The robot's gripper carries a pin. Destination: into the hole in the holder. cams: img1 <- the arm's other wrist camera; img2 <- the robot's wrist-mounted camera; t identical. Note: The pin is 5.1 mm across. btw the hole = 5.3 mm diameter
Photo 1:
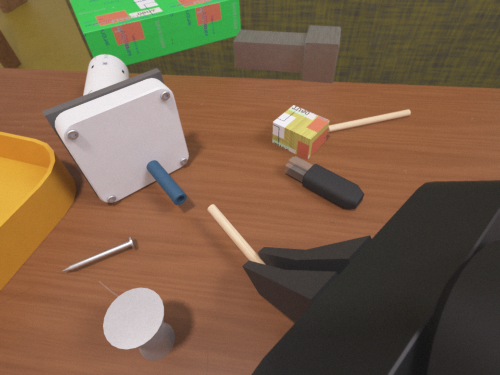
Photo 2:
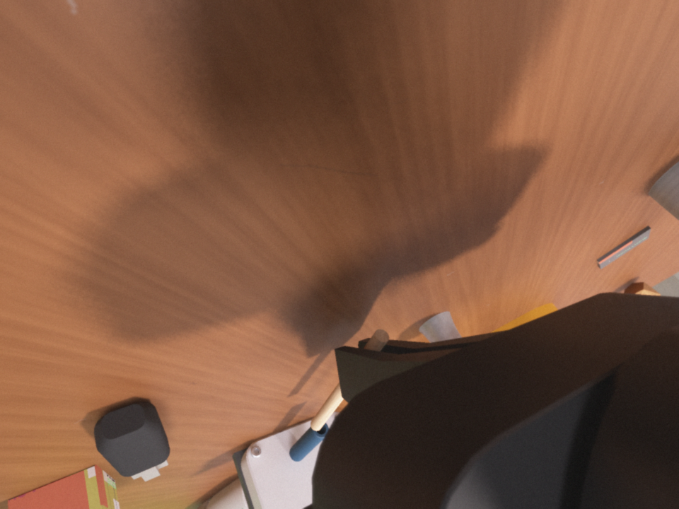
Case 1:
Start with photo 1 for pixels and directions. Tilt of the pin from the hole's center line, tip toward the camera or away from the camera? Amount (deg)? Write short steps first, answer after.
If it were straight, the pin would be seen about 55° from end-on
It's seen about 59° from end-on
Its back end leans 59 - 55 = 4° away from the camera, so its tip points toward the camera
So: 4 deg toward
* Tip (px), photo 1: x=211, y=207
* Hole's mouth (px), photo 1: x=180, y=199
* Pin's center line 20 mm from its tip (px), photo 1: x=232, y=232
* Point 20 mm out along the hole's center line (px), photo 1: x=198, y=221
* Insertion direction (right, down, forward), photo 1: [-0.62, -0.58, 0.53]
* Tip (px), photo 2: x=315, y=424
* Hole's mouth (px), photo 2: x=321, y=428
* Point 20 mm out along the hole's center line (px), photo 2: x=336, y=412
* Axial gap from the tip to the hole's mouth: 17.0 mm
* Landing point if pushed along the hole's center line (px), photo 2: x=303, y=438
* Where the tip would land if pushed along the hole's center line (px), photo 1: x=195, y=190
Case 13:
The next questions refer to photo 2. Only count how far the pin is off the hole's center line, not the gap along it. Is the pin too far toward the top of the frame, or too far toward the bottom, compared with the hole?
Too far toward the bottom
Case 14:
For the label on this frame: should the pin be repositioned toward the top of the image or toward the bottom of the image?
Top
